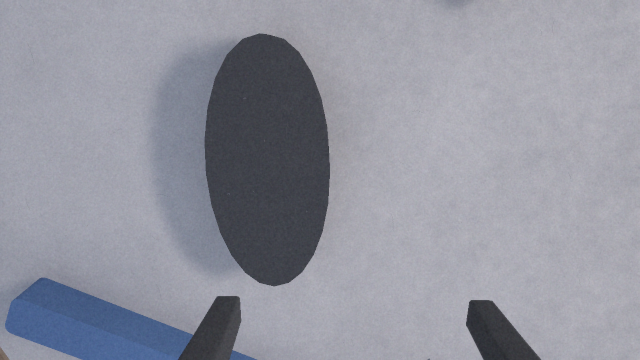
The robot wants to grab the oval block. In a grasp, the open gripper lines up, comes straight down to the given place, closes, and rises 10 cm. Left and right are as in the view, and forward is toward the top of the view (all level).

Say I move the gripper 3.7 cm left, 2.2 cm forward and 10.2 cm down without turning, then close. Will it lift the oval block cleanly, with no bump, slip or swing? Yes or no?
Yes

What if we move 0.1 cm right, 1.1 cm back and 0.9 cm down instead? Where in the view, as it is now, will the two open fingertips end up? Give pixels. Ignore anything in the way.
[251, 319] and [458, 322]

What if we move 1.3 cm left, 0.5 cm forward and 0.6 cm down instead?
[203, 286] and [423, 289]

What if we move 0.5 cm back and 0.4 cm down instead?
[244, 314] and [461, 318]

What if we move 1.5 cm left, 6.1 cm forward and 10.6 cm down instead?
[245, 77] and [382, 79]
